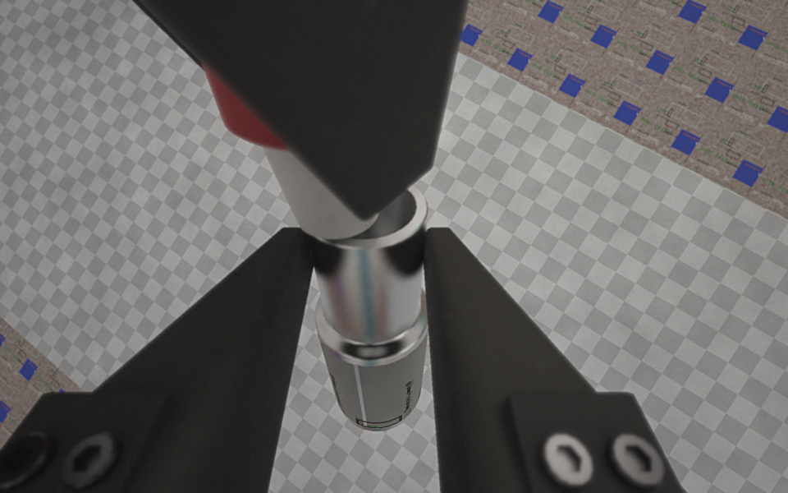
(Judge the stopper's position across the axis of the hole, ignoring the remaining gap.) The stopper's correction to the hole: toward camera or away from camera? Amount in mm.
Away from camera, 2.8 mm.

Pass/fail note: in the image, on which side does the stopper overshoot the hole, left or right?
Left

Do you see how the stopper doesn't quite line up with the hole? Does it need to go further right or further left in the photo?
It needs to go further right.

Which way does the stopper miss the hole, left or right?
left
